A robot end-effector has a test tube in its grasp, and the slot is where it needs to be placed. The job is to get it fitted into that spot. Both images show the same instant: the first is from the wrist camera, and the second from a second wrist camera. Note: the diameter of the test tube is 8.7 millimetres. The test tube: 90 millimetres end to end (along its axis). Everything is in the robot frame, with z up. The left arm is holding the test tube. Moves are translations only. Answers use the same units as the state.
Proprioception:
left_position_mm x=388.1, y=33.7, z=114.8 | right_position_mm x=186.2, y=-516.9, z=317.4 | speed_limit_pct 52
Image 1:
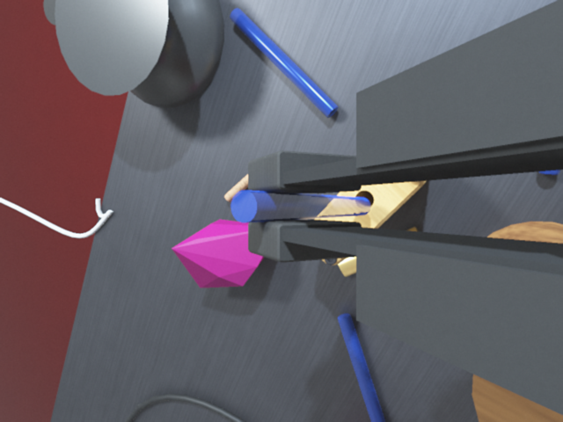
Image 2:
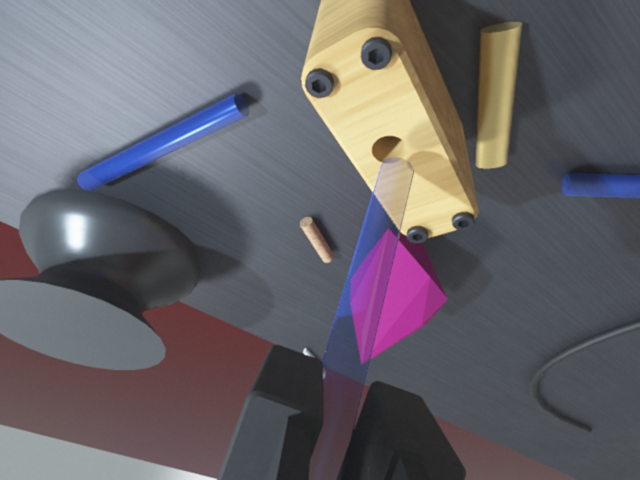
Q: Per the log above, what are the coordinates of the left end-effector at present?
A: x=388.1, y=33.7, z=114.8
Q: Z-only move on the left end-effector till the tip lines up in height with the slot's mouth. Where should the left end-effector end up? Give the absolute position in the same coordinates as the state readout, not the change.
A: x=388.1, y=33.7, z=107.4
